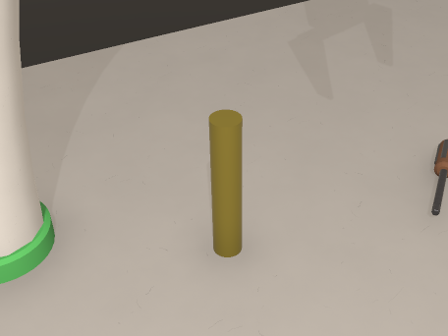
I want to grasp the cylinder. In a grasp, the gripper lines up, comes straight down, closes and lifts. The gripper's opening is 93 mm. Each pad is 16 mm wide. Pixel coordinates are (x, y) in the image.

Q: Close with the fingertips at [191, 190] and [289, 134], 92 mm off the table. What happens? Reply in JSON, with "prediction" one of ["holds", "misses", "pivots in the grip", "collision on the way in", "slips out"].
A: {"prediction": "slips out"}
